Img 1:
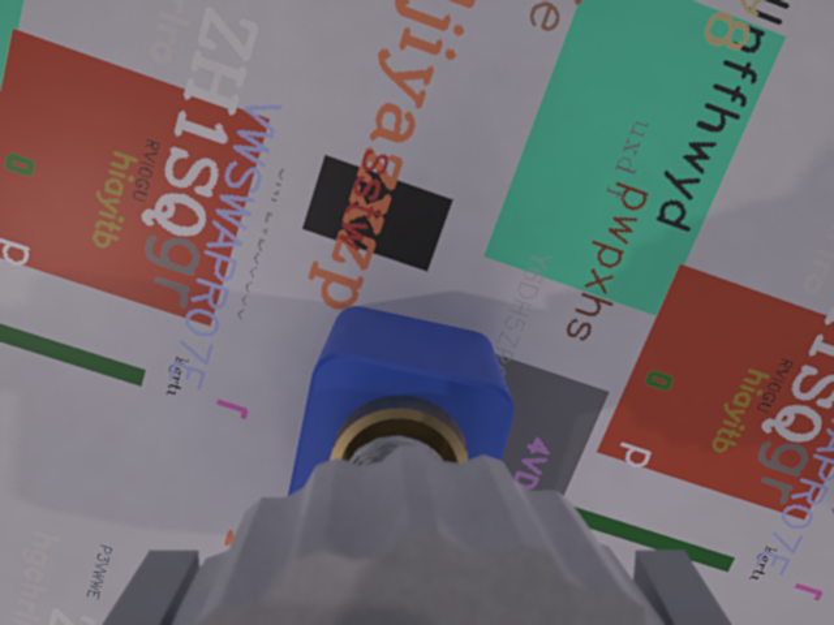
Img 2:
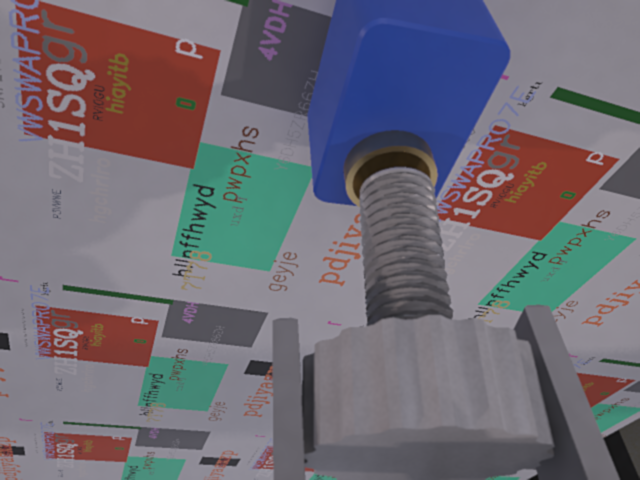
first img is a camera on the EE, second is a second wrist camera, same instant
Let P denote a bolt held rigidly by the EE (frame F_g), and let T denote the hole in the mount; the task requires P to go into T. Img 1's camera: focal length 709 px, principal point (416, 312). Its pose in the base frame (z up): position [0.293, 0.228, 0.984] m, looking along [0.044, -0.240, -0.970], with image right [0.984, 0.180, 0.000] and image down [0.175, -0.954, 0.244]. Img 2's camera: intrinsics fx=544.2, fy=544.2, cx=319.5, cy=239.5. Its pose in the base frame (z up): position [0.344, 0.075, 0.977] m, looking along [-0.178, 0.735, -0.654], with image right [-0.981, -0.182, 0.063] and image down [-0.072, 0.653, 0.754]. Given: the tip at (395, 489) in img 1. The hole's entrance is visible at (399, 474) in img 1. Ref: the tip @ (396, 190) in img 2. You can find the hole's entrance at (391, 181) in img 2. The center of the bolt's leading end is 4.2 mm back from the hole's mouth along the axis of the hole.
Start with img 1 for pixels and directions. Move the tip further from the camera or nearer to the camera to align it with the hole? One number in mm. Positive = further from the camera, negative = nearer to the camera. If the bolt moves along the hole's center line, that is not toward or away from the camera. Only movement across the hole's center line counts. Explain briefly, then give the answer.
Img 1: tip at (395, 489), hole at (399, 474)
Img 2: tip at (396, 190), hole at (391, 181)
Let g be the gap along the axis, d the offset away from img 1's camera, and s the offset to the right in img 1
s ≈ -0.5 mm
In img 1 it looks 2.6 mm out along the axis: 0.45 g + 0.89 d = 2.6
In img 2 it looks 2.5 mm out along the axis: 0.7 g - 0.68 d - 0.22 s = 2.5
Solving: g = 4.2 mm, d = 0.8 mm
Answer: -0.8
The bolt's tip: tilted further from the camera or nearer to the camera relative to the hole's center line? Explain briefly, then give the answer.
If it were straight, the bolt would be seen about 28° from end-on
It's seen about 22° from end-on
Its rear end leans 28 - 22 = 6° nearer to the camera, so its tip points further from the camera
Answer: Further
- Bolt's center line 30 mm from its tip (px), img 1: (403, 579)
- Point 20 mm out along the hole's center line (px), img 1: (395, 537)
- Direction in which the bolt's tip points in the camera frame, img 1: [-0.06, -0.14, 0.99]
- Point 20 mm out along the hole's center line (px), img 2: (403, 237)
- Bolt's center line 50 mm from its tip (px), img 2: (414, 372)
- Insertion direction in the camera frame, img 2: [-0.06, -0.75, 0.65]
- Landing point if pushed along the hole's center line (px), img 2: (393, 179)
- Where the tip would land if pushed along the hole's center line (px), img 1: (396, 478)
